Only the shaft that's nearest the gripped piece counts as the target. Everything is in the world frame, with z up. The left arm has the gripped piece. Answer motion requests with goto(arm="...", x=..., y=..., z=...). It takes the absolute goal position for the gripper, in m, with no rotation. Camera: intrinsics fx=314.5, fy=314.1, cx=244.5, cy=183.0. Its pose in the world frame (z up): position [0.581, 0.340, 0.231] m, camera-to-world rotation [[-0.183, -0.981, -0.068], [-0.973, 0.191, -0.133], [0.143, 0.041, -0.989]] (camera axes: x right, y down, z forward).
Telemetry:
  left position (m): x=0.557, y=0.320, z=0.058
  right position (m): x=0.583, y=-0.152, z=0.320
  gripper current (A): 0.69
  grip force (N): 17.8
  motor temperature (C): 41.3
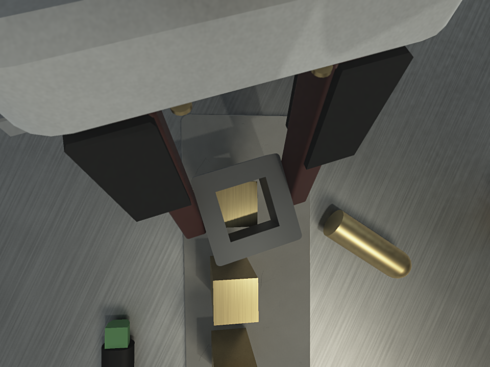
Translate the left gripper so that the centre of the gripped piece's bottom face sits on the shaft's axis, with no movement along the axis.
goto(arm="left", x=0.558, y=0.324, z=0.058)
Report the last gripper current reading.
0.69 A
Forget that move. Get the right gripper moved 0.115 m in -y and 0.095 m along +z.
goto(arm="right", x=0.583, y=-0.267, z=0.415)
